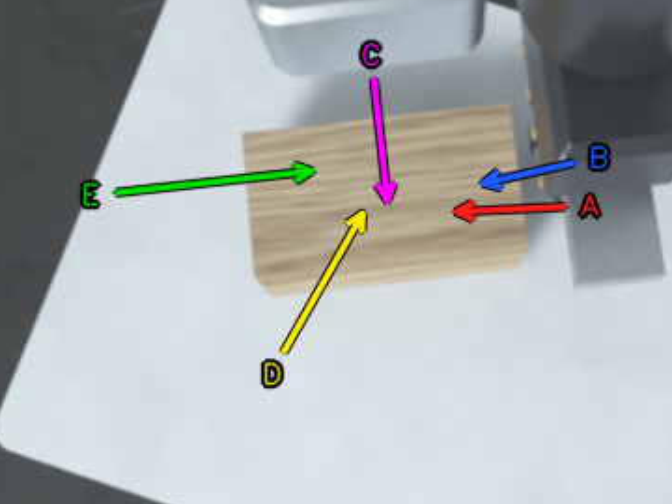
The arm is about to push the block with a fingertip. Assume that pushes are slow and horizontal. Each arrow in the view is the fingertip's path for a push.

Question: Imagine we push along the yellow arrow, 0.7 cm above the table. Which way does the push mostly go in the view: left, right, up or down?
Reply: up

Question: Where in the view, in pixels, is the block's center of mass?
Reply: [386, 203]

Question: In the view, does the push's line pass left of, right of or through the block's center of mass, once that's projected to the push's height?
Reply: Left of it

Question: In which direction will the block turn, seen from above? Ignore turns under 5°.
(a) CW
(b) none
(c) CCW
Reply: a
